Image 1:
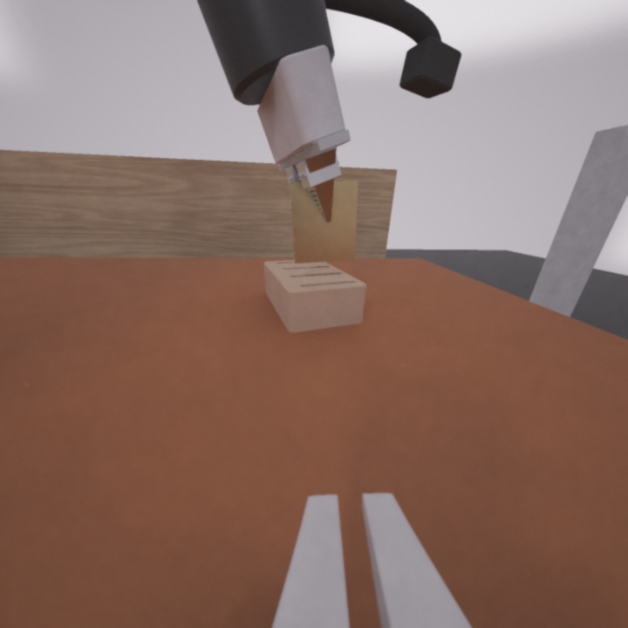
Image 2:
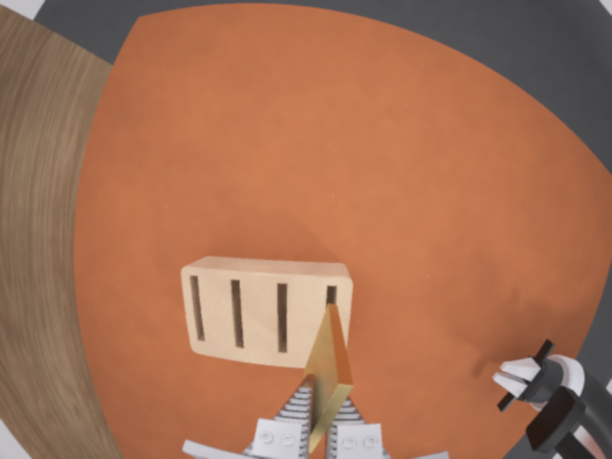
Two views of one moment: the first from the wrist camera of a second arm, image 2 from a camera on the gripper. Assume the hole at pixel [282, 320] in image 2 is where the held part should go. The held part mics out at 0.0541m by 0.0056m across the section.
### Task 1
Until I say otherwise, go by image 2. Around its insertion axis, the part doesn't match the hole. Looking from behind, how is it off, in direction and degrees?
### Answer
Clockwise by 13.4°
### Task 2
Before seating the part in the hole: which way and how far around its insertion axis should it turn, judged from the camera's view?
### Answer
counterclockwise 13.4°
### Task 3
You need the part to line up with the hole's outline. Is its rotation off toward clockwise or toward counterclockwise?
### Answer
It's off toward clockwise.
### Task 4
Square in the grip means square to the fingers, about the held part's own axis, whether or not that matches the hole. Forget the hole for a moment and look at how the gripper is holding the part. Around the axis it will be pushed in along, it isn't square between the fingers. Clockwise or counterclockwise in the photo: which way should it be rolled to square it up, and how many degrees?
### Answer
counterclockwise, 13.5 degrees
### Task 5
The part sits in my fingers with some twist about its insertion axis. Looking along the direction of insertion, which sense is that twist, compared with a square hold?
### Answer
Clockwise
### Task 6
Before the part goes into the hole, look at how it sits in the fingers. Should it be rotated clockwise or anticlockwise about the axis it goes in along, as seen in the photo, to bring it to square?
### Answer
It should be rotated anticlockwise.
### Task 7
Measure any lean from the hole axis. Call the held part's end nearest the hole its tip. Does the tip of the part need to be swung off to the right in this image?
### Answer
Yes.
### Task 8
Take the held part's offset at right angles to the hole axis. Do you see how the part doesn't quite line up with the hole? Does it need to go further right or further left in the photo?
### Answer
It needs to go further left.
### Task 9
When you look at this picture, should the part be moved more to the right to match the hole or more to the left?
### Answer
left
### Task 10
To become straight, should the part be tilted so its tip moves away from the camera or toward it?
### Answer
It should be tilted so its tip moves away from the camera.
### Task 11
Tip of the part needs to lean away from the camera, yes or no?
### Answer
Yes
